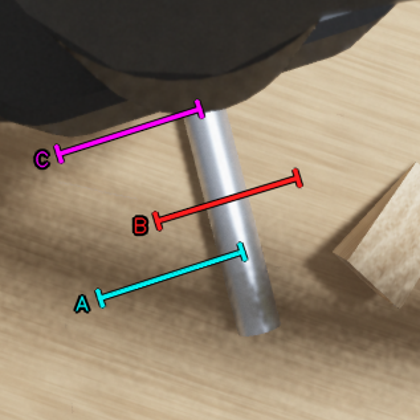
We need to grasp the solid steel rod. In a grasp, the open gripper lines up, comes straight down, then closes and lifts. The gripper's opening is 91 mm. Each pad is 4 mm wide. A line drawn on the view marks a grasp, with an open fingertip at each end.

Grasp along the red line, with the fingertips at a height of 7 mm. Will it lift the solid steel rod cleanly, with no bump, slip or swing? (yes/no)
yes
